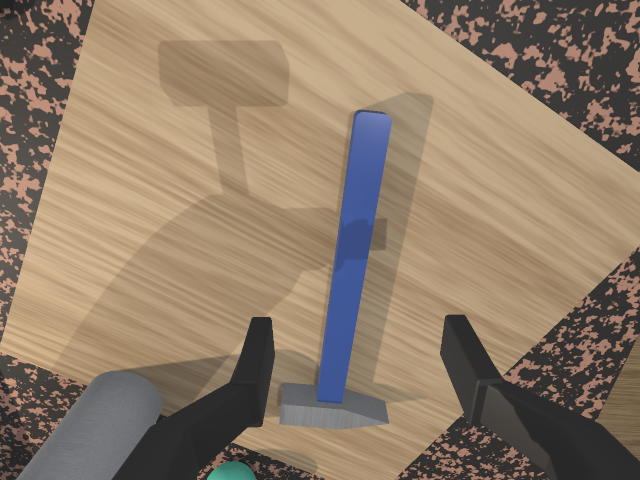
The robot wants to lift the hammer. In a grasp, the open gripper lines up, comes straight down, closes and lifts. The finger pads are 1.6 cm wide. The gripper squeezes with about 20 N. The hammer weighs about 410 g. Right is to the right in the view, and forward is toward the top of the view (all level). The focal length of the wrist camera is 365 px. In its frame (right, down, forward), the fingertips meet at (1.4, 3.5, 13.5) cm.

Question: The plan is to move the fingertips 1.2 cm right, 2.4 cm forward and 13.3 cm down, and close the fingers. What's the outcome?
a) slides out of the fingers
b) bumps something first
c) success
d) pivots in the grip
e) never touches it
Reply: d

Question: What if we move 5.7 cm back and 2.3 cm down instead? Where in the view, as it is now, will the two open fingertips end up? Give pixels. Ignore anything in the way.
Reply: (285, 399) and (412, 398)

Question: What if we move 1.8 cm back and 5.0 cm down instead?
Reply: (288, 302) and (408, 300)

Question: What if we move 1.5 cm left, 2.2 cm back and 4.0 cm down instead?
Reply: (255, 319) and (380, 317)
